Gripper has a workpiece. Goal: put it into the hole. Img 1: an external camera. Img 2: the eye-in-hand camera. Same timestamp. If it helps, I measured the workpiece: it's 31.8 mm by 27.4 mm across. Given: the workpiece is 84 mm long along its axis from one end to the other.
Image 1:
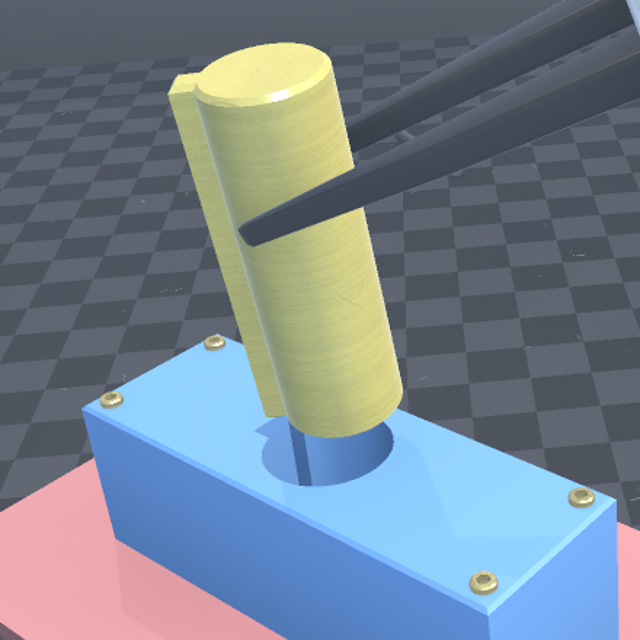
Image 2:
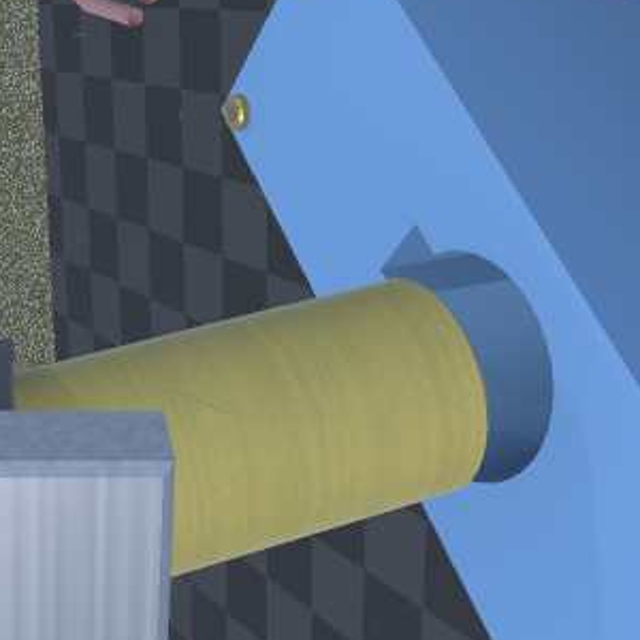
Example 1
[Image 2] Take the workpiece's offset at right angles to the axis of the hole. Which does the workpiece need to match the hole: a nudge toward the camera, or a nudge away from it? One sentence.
It needs a nudge away from the camera.

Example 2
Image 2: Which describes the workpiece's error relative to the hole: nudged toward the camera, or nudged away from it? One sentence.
It's nudged toward the camera.

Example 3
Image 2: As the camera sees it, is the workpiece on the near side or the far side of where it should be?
the near side

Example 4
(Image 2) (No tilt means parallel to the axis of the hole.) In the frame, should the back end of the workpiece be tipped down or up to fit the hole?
up

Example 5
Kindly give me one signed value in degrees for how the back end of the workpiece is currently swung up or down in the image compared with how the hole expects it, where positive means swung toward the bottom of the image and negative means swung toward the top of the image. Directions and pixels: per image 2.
+3°

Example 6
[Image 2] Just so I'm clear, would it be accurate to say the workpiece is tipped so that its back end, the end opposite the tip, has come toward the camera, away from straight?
No

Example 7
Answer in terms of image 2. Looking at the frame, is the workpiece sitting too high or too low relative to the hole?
Too low

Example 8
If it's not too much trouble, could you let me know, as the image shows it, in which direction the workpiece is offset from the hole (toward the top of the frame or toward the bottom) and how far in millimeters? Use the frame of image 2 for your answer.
Toward the bottom of the frame, 0.9 mm

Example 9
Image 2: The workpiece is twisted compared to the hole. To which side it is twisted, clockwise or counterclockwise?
Counterclockwise

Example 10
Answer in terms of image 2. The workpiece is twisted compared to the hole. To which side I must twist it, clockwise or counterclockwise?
Clockwise

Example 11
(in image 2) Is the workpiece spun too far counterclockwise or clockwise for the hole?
Counterclockwise
